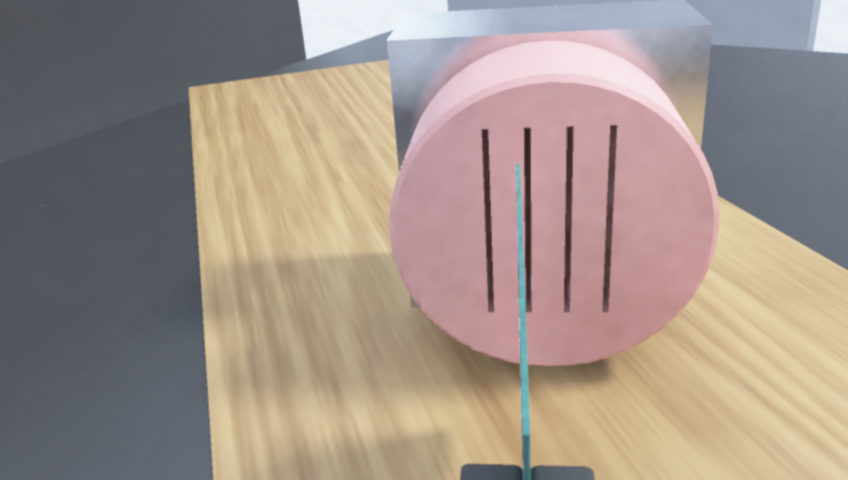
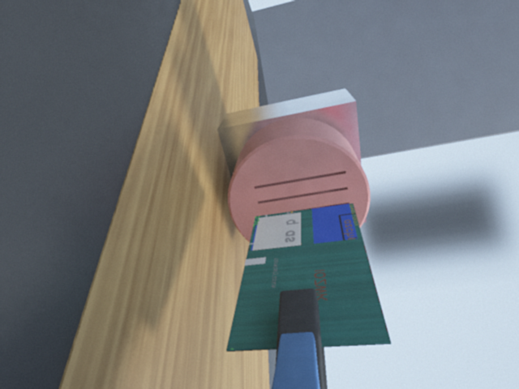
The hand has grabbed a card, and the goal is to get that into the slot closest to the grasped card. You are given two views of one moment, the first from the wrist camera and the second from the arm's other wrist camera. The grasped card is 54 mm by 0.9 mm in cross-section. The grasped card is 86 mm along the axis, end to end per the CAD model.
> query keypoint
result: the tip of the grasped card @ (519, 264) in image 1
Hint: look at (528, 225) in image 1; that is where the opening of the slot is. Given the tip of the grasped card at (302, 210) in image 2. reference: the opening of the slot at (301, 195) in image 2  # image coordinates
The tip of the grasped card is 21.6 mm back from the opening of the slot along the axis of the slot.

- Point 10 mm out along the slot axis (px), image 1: (528, 242)
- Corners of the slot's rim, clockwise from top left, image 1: (523, 130), (530, 129), (531, 310), (525, 310)
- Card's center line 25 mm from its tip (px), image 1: (521, 325)
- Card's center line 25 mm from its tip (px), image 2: (303, 237)
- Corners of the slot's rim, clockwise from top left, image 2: (258, 201), (346, 187), (346, 189), (259, 203)
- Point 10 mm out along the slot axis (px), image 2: (302, 203)
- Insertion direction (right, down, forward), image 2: [0.07, -0.48, 0.88]
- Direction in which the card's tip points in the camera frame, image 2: [0.11, -0.49, 0.86]
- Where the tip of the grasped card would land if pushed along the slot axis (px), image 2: (301, 192)
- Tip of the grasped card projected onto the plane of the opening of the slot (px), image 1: (519, 226)
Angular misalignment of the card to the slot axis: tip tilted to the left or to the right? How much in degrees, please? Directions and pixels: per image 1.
Left, 1°
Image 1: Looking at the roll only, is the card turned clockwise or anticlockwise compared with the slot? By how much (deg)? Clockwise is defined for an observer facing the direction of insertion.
0°
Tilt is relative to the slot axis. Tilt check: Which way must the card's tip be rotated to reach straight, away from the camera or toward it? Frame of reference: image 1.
The tip must be rotated 3° away from the camera.
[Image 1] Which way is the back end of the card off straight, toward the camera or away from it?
Away from the camera, by 3°.
